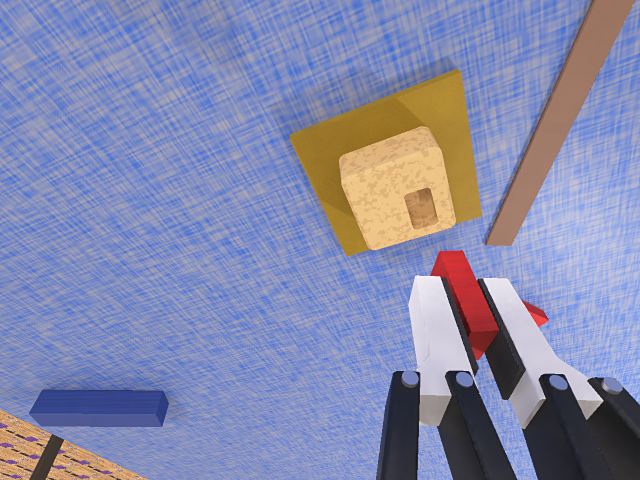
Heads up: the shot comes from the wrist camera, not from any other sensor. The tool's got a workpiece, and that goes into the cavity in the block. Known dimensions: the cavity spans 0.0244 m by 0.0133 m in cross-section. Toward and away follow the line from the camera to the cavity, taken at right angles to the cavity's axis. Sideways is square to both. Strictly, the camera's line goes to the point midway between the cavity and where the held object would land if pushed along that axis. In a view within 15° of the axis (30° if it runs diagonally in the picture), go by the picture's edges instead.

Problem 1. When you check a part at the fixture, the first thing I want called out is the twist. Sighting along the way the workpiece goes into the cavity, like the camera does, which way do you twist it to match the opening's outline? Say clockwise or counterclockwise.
counterclockwise
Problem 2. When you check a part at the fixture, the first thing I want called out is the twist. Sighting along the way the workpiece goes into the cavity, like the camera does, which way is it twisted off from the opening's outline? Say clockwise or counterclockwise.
clockwise
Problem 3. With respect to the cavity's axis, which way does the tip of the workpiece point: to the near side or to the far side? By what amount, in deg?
near side, 6°
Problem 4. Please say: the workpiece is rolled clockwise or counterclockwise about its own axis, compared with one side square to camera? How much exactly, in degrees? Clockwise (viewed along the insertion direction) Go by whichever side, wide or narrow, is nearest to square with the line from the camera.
clockwise, 28°
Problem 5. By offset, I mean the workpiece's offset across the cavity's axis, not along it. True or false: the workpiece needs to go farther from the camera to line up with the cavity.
True
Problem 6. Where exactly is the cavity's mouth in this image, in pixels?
(421, 209)
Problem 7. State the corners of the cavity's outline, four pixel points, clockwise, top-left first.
(403, 195), (430, 186), (439, 223), (413, 230)
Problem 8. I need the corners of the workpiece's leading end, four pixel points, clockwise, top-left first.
(439, 250), (463, 249), (449, 282), (426, 283)
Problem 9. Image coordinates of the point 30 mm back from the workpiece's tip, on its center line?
(469, 331)
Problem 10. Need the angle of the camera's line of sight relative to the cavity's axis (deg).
39°
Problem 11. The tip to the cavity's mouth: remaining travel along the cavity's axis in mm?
43 mm
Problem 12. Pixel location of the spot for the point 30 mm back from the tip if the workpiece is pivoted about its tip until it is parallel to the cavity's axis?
(467, 327)
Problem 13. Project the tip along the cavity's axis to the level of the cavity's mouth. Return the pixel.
(421, 206)
